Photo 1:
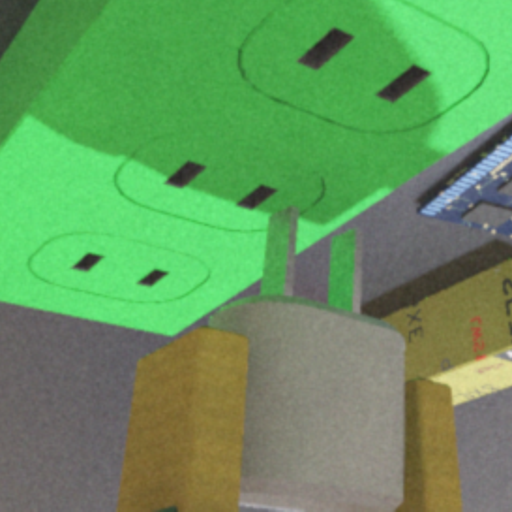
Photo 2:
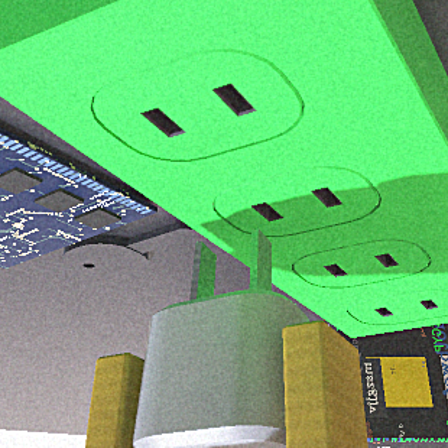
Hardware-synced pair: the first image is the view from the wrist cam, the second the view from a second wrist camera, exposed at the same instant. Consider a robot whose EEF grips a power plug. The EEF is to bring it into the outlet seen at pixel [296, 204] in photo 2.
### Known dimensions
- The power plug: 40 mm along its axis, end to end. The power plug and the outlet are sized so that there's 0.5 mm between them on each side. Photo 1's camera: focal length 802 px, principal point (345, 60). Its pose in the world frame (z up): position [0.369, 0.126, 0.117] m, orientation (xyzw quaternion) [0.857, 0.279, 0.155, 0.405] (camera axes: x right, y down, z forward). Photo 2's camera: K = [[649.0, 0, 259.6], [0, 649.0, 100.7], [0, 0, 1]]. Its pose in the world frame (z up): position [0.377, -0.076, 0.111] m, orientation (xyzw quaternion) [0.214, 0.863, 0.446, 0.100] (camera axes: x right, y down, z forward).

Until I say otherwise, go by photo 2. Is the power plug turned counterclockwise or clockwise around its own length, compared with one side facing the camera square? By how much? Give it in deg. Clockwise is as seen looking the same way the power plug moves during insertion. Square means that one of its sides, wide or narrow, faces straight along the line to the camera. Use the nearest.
29° counterclockwise
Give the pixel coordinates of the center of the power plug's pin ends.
(233, 241)
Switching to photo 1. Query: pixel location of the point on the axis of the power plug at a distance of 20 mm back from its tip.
(307, 351)
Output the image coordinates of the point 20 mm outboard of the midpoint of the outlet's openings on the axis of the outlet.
(213, 313)
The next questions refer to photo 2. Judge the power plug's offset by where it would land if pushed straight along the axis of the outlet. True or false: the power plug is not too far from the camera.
False
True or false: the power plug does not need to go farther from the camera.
True
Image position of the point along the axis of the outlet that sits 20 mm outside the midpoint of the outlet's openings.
(302, 308)
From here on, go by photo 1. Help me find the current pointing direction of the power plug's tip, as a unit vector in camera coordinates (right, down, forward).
[0.05, -0.83, 0.55]
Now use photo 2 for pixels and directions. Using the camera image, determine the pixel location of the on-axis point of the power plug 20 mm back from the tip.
(228, 338)
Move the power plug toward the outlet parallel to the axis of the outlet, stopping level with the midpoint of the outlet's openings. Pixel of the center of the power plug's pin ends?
(233, 228)
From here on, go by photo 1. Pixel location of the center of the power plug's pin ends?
(316, 221)
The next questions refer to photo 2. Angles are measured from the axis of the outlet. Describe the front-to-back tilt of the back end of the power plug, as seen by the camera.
Leaning toward the camera
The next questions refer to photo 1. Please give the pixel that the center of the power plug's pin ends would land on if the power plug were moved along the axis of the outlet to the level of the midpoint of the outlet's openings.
(316, 205)
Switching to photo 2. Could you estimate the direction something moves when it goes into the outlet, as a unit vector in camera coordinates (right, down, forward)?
[-0.02, -0.81, 0.58]
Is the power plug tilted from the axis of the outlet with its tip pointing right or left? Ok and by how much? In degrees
2° right
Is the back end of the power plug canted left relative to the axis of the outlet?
Yes
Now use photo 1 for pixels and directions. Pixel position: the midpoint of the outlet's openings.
(221, 186)
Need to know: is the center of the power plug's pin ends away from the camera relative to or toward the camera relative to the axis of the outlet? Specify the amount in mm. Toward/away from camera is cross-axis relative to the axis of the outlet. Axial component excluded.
6 mm away
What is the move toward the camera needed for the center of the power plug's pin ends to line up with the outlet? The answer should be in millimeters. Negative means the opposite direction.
6
